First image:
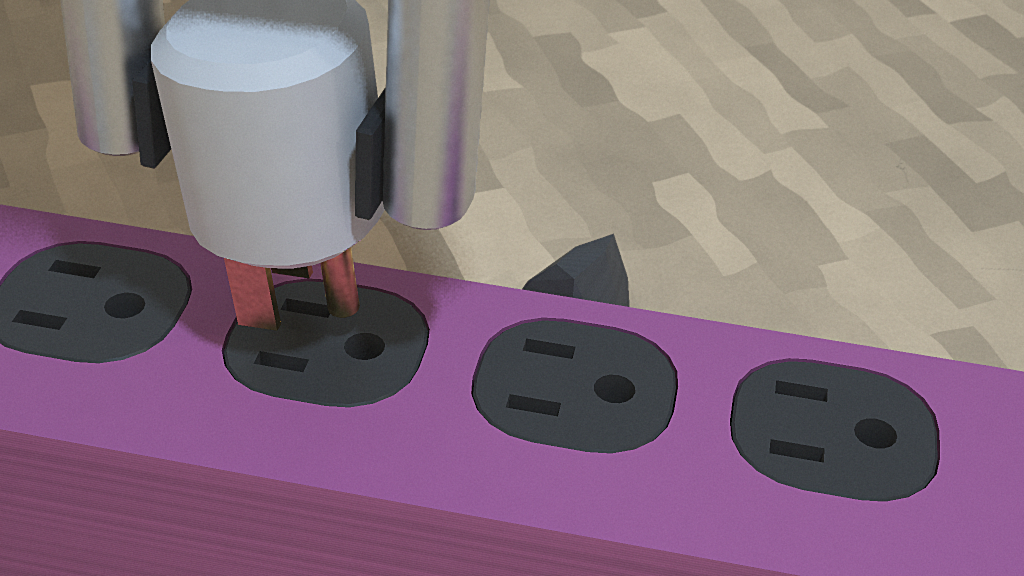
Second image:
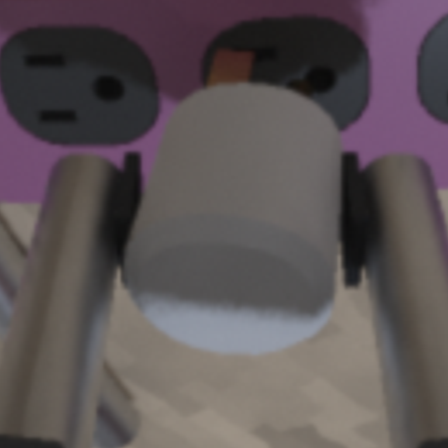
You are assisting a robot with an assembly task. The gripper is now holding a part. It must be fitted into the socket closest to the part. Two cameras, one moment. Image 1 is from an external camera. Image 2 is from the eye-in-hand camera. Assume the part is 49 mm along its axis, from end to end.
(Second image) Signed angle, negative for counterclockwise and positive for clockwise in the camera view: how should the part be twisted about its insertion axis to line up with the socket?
-5°
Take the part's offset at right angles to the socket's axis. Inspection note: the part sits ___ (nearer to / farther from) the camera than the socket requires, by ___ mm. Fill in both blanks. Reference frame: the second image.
Nearer to, 2.3 mm
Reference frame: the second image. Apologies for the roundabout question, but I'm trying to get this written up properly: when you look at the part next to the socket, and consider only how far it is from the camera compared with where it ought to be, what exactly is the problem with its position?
It's too close to the camera
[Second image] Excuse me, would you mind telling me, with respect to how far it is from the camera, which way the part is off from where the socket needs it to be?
Too near the camera
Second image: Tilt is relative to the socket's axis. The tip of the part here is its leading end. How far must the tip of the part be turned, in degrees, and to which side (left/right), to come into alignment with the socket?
5 degrees, left
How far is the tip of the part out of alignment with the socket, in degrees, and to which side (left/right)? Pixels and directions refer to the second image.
5 degrees, right
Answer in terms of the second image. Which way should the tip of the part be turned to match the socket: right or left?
Left
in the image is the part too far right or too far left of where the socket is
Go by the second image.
too far left
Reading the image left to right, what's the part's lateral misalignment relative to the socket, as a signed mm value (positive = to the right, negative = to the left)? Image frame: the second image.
-3.7 mm
